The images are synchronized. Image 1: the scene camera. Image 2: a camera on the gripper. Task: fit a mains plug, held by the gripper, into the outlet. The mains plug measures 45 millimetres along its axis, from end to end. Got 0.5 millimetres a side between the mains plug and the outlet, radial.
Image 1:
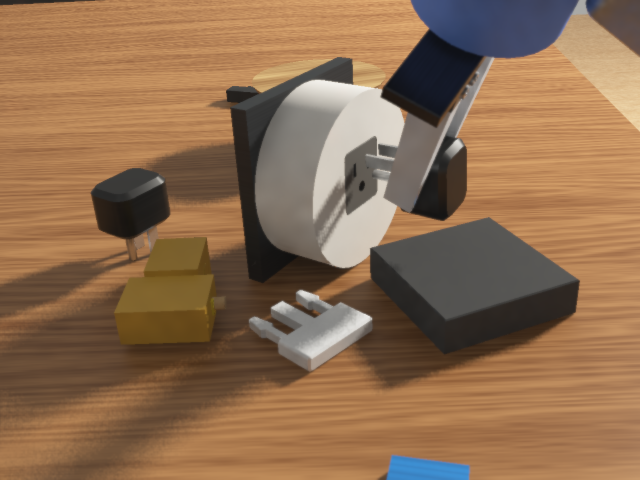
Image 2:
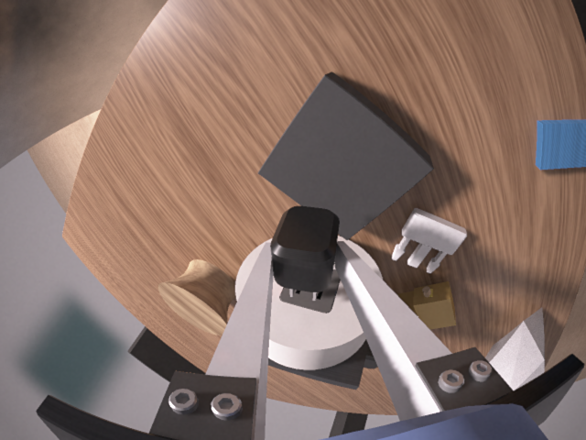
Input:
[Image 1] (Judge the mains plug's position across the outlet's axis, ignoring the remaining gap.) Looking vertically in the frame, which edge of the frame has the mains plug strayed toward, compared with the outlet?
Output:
The top edge
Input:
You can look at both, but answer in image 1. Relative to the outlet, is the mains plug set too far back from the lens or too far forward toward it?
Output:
Too far forward toward the lens, 1 mm.
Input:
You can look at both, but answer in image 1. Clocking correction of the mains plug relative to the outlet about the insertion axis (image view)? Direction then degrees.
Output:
CW 7 deg
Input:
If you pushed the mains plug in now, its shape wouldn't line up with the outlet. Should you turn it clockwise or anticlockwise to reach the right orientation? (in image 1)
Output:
Turn it clockwise.
